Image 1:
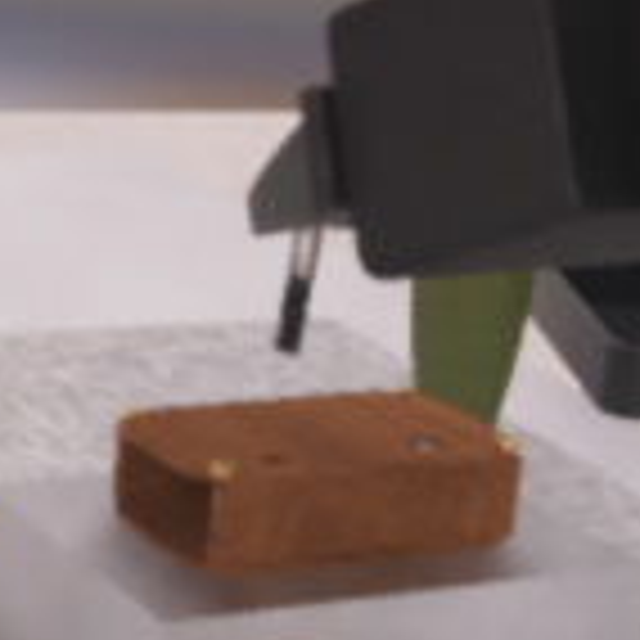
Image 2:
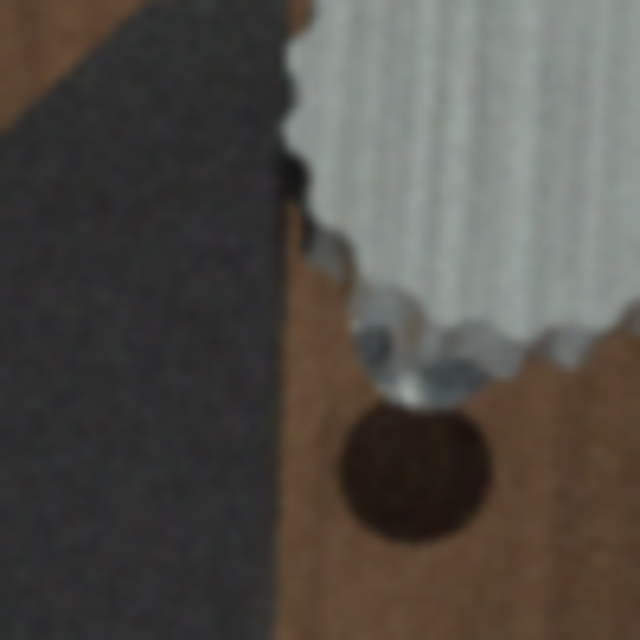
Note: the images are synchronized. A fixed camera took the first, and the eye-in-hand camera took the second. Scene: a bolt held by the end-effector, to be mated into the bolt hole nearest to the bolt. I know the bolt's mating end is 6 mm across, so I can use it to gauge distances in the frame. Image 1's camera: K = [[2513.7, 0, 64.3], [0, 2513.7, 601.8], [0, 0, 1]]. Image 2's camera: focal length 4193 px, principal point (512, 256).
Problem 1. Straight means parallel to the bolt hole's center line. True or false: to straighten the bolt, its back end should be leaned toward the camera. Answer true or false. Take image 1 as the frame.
true
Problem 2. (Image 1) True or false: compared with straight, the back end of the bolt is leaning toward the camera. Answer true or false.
false
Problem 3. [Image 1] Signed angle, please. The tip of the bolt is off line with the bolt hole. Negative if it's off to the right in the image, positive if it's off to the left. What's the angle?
5.3°
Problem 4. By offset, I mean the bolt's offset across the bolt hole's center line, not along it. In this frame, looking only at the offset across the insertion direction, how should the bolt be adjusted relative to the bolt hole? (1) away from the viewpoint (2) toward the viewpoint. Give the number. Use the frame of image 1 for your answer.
2
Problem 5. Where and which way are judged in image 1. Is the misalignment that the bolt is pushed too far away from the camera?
Yes
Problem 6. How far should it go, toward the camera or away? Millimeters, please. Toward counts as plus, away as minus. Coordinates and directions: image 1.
+1.3 mm
